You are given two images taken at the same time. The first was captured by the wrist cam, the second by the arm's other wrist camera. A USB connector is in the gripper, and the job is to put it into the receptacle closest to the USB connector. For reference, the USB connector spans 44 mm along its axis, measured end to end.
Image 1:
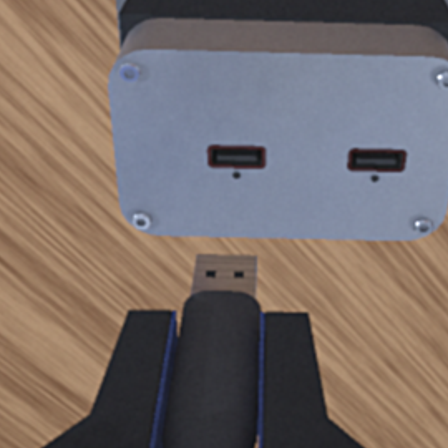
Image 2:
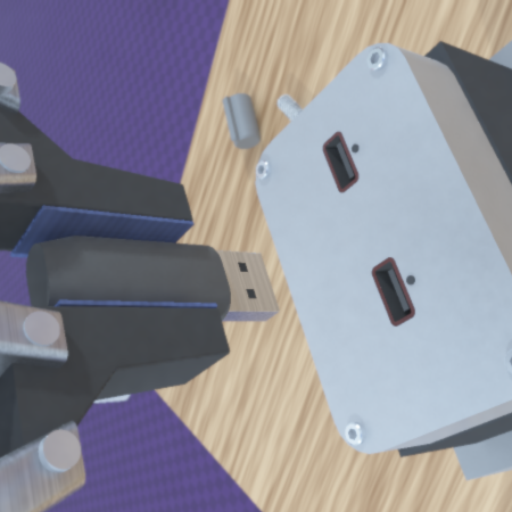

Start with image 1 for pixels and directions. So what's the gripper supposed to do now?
It's lined up and straight, so push it straight in.
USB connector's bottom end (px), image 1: (227, 262)
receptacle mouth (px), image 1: (236, 157)
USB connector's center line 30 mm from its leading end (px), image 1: (214, 393)
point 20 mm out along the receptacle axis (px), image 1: (232, 208)
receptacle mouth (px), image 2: (392, 291)
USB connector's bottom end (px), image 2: (263, 286)
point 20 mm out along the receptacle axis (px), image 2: (327, 289)
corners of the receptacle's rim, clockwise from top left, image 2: (374, 271), (390, 260), (412, 312), (394, 322)
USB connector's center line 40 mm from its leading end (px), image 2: (61, 280)
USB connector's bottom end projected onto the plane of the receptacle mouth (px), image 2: (392, 291)
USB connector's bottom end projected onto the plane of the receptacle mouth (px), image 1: (236, 157)

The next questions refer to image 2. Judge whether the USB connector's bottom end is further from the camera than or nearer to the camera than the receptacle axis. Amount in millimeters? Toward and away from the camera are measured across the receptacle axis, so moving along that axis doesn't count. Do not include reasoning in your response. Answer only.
0.0 mm
